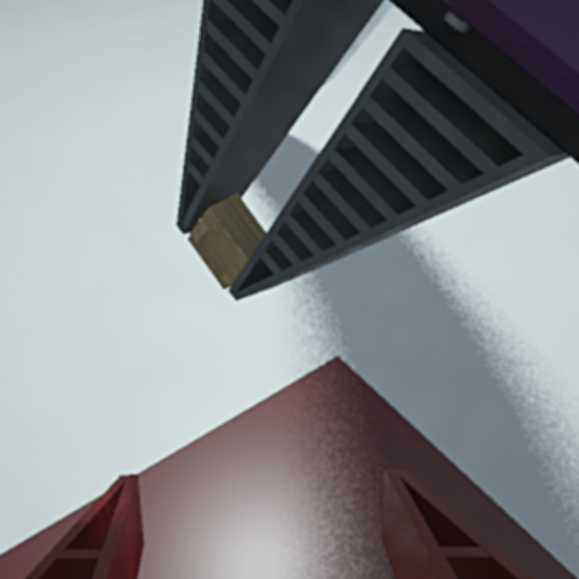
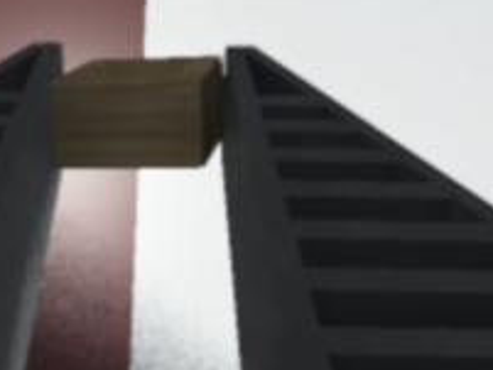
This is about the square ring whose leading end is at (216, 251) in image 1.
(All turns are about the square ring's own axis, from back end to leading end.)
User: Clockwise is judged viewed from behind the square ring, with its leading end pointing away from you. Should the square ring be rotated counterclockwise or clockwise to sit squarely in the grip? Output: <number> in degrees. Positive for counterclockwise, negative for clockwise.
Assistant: -13
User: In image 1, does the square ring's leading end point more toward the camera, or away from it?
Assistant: Toward
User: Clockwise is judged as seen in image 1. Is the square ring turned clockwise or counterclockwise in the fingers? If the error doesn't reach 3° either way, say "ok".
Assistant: Clockwise
